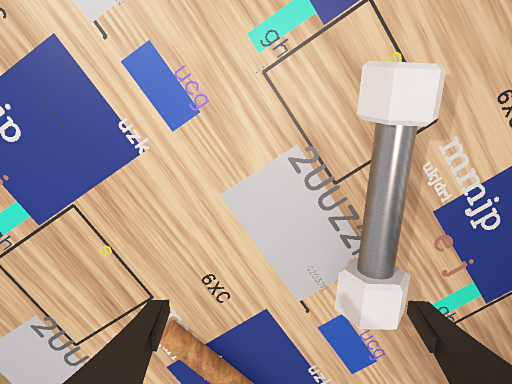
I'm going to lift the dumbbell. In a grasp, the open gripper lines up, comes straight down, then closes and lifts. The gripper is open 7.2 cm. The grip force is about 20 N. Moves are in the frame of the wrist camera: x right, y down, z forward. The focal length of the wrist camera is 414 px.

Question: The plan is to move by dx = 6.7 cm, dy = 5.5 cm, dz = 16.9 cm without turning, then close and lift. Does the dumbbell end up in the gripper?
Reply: No.

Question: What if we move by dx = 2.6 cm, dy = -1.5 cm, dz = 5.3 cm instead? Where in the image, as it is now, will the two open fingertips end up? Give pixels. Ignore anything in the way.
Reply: [255, 236] and [421, 237]

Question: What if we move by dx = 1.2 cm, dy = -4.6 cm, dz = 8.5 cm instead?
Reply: [229, 169] and [370, 170]

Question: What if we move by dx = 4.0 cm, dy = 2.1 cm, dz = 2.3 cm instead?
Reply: [294, 347] and [495, 348]

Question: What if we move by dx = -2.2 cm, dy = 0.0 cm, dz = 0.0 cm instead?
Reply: [97, 305] and [334, 306]
